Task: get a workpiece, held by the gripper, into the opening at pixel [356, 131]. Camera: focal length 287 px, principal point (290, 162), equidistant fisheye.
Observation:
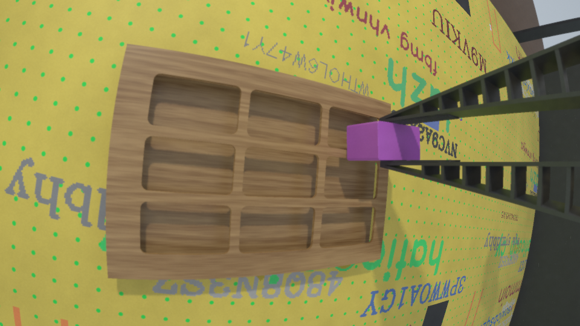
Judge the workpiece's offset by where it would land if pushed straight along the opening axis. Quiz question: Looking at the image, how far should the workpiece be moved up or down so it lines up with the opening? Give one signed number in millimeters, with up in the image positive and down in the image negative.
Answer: +7.5 mm
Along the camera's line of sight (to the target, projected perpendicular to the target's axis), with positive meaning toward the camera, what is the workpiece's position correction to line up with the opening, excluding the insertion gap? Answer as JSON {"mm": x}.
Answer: {"mm": 8.3}
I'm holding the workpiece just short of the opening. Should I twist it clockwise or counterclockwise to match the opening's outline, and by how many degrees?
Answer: Clockwise, 5 degrees.
